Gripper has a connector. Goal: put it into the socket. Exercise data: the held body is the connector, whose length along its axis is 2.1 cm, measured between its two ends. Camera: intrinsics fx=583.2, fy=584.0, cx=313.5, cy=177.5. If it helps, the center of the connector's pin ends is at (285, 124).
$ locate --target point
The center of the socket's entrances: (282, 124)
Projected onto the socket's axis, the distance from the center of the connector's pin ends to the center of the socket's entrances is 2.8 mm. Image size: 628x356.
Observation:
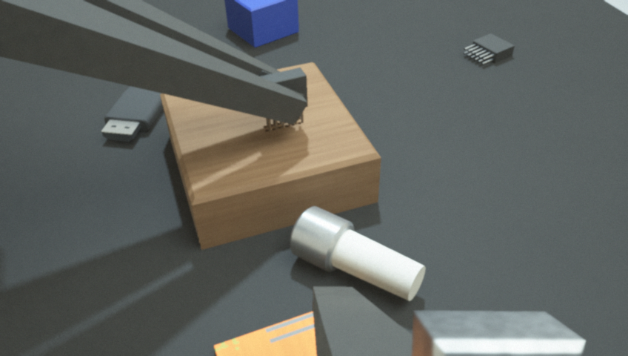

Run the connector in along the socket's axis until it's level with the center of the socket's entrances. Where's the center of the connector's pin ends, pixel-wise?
(285, 130)

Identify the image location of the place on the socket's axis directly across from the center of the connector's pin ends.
(281, 118)

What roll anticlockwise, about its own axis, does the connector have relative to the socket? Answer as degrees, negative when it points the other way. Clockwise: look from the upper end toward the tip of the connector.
2.3

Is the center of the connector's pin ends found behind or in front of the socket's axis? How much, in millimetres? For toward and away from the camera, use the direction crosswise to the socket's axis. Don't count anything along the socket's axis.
3.7 mm in front

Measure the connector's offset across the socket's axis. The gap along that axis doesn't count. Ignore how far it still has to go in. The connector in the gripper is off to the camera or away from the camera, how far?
To the camera, 3.7 mm.

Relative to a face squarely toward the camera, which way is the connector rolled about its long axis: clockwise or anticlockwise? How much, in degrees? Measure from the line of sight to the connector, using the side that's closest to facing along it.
17.4 degrees anticlockwise
